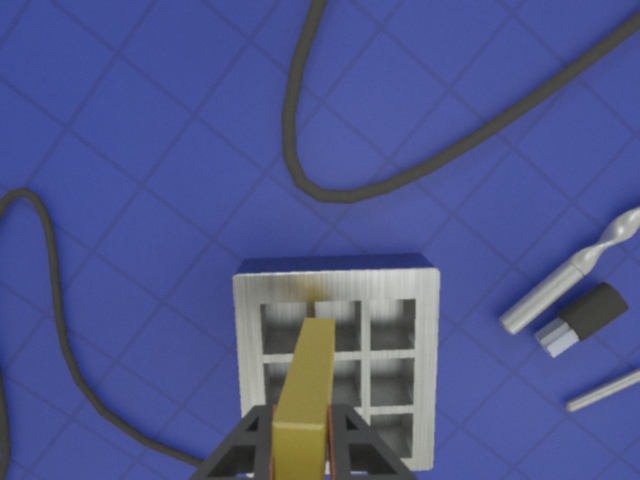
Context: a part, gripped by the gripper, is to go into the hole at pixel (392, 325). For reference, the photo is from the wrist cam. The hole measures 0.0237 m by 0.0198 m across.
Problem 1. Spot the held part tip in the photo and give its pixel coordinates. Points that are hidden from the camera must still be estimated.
(319, 336)
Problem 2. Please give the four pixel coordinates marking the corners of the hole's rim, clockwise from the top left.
(370, 300), (416, 298), (415, 349), (370, 351)
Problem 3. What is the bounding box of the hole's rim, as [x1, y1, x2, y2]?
[370, 298, 416, 351]
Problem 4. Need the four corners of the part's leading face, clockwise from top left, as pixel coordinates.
(307, 319), (332, 319), (332, 353), (307, 352)
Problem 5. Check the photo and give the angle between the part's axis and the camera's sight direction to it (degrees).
20°
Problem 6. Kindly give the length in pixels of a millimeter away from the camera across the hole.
2.1
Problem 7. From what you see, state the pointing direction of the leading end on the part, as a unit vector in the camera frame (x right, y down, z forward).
[0.08, -0.12, 0.99]
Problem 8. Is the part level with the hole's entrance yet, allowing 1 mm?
no
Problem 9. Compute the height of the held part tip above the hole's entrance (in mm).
10.1 mm
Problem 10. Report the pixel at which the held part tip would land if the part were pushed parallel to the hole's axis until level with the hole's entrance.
(318, 326)
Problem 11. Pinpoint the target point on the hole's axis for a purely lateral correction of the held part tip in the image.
(397, 335)
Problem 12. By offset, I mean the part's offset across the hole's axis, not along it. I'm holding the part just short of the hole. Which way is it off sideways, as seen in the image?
Left.
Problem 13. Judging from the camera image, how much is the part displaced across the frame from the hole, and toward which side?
30.8 mm toward the left
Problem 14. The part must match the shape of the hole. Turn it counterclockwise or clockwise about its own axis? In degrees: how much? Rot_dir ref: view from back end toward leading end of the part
counterclockwise, 2°
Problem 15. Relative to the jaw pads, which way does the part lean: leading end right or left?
right
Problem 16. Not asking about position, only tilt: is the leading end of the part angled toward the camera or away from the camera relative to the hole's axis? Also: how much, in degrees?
away, 7°
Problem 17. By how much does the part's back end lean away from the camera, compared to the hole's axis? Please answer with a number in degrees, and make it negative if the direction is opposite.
-7
